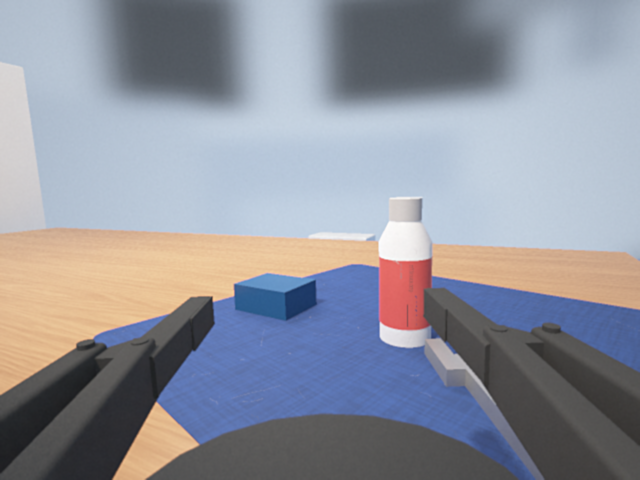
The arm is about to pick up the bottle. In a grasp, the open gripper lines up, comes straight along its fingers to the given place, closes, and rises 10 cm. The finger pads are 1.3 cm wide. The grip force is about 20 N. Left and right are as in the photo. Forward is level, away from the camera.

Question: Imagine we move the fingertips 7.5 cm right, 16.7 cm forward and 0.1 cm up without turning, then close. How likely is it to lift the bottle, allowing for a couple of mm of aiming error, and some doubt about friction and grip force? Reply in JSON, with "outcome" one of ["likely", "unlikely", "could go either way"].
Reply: {"outcome": "likely"}

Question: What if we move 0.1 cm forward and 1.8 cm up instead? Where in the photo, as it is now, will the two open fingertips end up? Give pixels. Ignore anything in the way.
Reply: (211, 268) and (423, 261)

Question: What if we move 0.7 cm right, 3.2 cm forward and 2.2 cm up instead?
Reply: (242, 245) and (419, 239)

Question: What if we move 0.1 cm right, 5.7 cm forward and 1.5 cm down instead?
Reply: (244, 300) and (396, 295)

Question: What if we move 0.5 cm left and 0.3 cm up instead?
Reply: (201, 302) and (411, 295)
